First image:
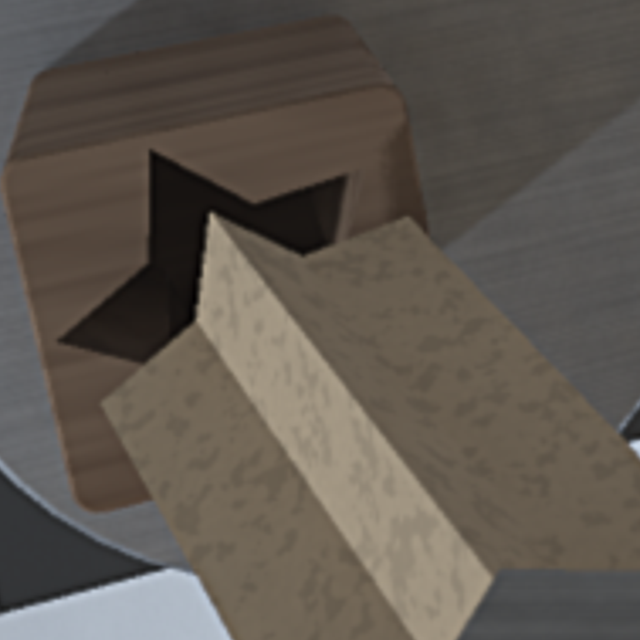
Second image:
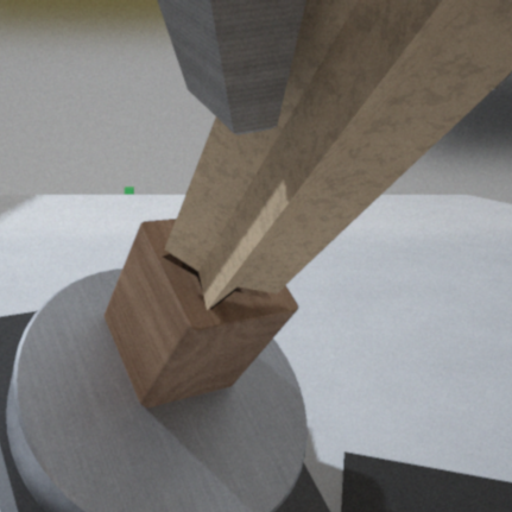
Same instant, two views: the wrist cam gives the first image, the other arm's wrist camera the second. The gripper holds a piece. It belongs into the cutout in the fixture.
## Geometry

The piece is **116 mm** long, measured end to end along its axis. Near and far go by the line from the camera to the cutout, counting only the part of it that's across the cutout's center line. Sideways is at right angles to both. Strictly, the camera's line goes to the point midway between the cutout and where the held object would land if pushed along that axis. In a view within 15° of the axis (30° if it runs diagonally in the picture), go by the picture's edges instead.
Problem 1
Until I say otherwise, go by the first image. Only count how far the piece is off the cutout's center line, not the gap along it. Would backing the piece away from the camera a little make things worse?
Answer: Yes

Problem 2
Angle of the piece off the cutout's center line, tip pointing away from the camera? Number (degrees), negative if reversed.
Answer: -16

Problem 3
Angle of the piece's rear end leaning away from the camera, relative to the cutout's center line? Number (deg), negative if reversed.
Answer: +16

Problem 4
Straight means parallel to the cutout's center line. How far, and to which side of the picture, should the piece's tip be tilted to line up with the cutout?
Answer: 14° to the right

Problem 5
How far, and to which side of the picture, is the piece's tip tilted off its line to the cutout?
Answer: 14° to the left

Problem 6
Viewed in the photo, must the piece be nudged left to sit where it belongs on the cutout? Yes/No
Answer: Yes

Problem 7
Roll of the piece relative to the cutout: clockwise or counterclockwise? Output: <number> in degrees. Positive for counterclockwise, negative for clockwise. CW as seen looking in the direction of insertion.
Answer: -3
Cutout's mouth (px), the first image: [241, 298]
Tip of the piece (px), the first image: [278, 342]
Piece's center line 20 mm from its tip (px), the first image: [379, 479]
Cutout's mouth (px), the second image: [219, 264]
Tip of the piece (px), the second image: [225, 255]
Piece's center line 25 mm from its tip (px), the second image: [261, 201]
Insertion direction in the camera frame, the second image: [-0.28, 0.57, 0.78]
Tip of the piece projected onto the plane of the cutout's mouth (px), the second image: [215, 272]
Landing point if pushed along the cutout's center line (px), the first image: [272, 318]
